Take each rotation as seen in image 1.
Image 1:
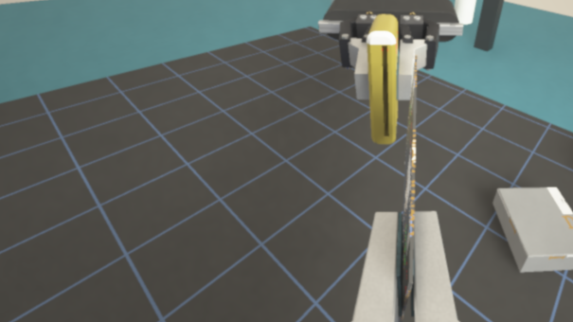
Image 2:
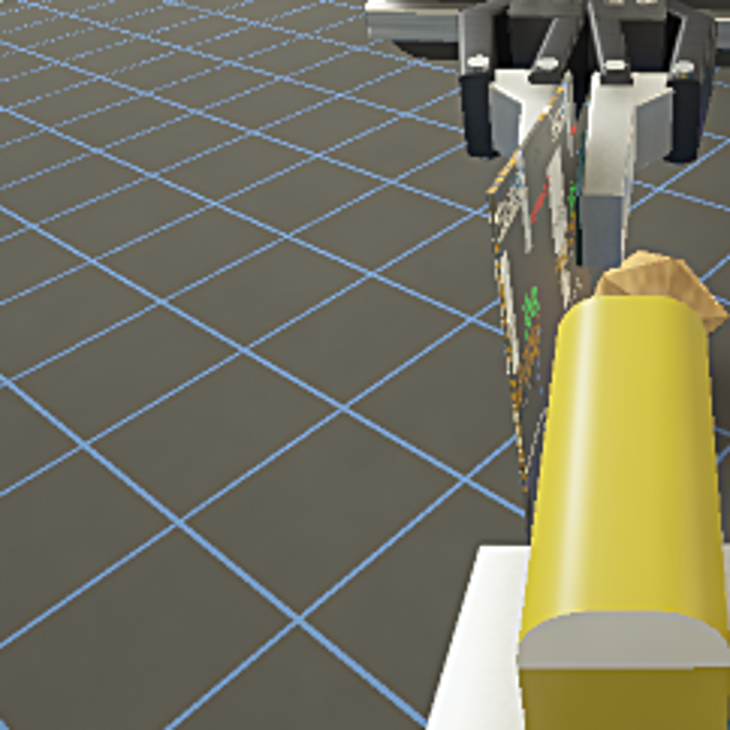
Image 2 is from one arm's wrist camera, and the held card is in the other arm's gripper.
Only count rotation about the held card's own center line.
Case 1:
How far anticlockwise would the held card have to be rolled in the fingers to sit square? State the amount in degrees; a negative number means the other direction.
5

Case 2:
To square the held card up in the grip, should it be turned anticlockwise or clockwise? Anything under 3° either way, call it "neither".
anticlockwise
